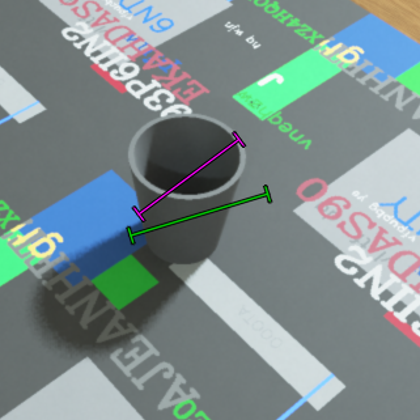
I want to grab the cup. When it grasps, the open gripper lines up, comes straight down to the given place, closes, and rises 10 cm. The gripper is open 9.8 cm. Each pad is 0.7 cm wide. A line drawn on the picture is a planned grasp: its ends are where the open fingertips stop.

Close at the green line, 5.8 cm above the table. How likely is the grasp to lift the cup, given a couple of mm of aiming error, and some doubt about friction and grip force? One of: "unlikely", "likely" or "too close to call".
unlikely
